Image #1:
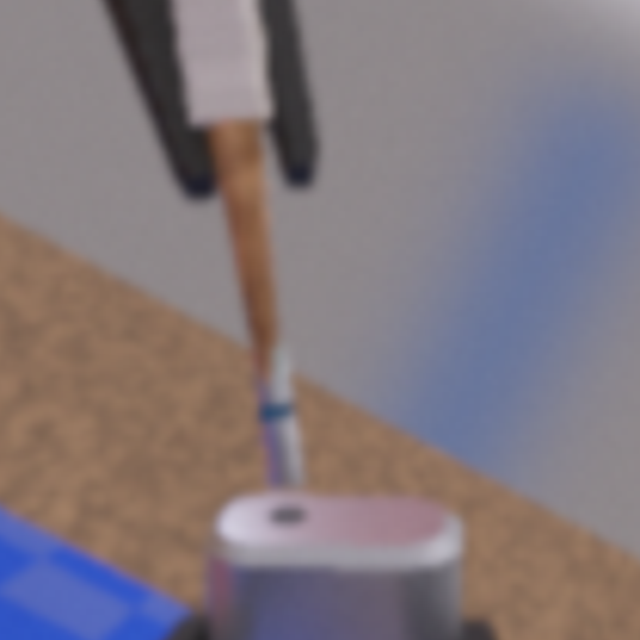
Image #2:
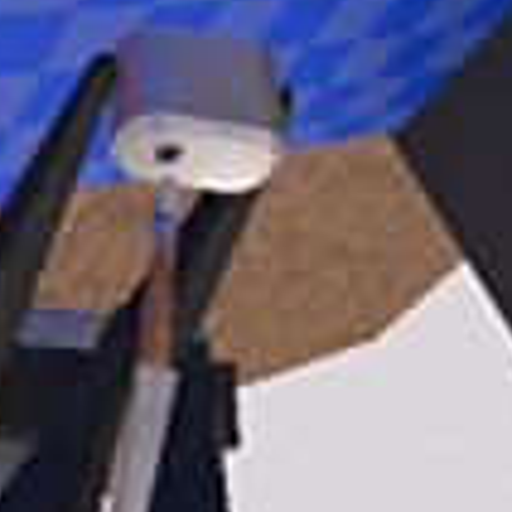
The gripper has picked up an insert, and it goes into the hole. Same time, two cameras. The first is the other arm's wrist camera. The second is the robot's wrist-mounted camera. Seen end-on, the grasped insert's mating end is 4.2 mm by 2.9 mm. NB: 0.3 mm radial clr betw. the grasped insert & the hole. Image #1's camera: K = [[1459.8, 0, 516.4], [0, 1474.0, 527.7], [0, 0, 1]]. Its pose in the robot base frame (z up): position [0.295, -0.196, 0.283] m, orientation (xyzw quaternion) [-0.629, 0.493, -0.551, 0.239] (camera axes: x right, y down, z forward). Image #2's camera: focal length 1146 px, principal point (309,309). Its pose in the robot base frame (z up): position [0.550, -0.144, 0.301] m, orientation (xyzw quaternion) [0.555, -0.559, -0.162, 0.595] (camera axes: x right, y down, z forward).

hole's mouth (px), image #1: (287,515)
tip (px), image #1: (286,483)
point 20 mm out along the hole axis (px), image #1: (281,298)
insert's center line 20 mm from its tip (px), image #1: (253,257)
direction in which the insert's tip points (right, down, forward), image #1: [0.10, 0.96, 0.25]
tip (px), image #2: (167,185)
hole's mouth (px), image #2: (168,154)
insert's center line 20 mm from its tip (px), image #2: (157,308)
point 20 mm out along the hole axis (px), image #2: (173,286)
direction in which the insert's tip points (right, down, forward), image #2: [-0.01, -0.83, 0.56]
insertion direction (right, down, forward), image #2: [-0.08, -0.90, 0.42]
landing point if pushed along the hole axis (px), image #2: (166,162)
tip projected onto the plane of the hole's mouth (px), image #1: (288,523)

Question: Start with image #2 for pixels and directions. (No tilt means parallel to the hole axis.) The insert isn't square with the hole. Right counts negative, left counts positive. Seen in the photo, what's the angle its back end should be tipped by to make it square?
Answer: -5.1°

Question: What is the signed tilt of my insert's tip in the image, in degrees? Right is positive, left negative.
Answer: 5.1°

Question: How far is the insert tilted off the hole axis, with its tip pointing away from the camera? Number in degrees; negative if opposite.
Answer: 8.4

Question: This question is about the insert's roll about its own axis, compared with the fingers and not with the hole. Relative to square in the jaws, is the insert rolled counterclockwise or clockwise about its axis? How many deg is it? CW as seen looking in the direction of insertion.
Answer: Unclear from this view: probably between 74.0° clockwise and 8.0° clockwise. A closer look or another angle would help.

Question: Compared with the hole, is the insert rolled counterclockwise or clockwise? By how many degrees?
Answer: Hard to tell from this view: probably between 41.0° clockwise and 25.0° counterclockwise. A closer look or another angle would help.

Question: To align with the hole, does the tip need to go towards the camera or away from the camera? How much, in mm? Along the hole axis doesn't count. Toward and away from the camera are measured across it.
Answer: 2 mm towards

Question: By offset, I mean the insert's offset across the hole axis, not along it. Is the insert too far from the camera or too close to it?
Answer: Too far from the camera, by 2 mm.
